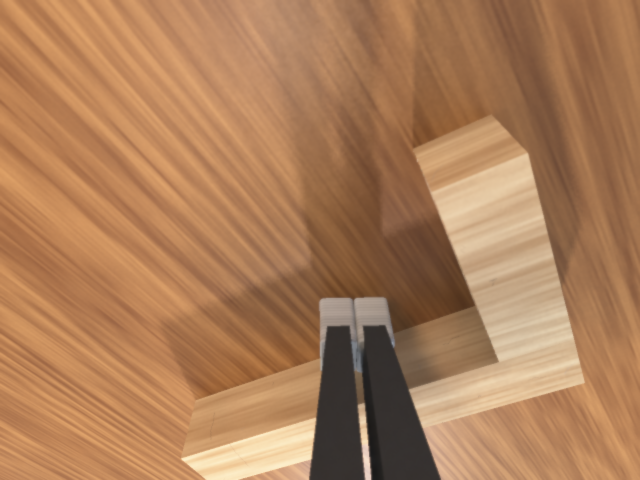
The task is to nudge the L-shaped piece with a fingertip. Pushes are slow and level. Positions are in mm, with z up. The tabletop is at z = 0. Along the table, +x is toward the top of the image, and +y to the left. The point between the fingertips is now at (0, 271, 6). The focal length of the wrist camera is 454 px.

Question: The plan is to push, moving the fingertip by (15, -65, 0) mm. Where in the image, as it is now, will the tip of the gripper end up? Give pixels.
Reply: (569, 277)

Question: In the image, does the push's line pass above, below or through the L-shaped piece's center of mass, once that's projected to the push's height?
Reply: Above it

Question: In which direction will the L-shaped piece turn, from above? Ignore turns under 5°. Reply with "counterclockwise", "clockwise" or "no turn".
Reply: clockwise
